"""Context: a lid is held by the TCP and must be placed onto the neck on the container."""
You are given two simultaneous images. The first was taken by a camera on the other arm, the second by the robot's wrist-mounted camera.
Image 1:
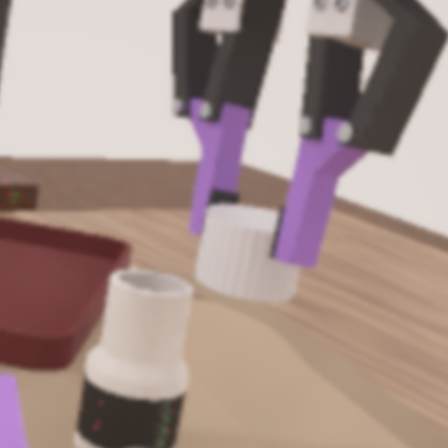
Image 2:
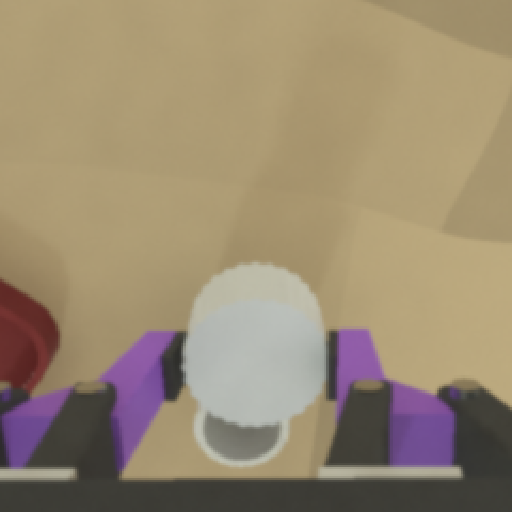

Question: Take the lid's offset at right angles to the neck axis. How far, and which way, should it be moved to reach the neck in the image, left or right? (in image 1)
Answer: 25.1 mm left
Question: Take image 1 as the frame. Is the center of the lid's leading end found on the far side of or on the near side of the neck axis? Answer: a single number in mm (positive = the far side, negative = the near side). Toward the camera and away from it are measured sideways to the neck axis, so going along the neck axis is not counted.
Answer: 12.9
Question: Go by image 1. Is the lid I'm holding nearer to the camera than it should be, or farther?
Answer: It's farther than it should be.
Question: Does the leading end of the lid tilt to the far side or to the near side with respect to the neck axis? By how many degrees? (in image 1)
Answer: far side, 1°
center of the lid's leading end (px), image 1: (244, 284)
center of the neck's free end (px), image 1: (152, 282)
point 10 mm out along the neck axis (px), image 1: (158, 246)
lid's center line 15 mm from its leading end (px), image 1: (255, 233)
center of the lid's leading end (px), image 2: (256, 323)
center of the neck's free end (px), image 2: (242, 429)
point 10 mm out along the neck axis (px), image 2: (240, 454)
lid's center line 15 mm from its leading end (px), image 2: (256, 355)
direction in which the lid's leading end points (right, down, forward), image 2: [-0.11, -0.39, 0.91]
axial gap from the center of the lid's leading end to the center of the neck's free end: 0.5 mm
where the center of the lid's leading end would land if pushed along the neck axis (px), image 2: (256, 322)
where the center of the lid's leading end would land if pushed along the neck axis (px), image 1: (244, 286)
